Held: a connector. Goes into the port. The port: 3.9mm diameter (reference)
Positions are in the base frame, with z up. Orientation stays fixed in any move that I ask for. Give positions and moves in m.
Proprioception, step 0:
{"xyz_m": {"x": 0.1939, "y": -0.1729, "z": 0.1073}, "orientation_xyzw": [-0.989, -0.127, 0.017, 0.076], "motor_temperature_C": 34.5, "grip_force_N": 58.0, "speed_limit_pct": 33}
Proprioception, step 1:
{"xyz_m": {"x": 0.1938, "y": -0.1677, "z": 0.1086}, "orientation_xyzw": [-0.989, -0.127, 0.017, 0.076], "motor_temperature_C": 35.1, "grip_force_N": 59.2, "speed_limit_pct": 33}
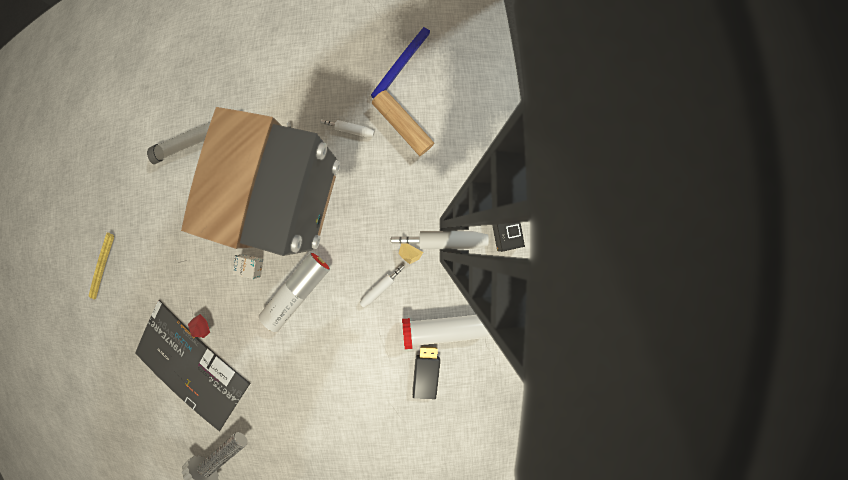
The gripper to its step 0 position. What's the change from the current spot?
{"x": 0.0001, "y": -0.0052, "z": -0.0013}
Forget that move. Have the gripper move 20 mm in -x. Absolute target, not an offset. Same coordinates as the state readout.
{"x": 0.1738, "y": -0.1677, "z": 0.1086}
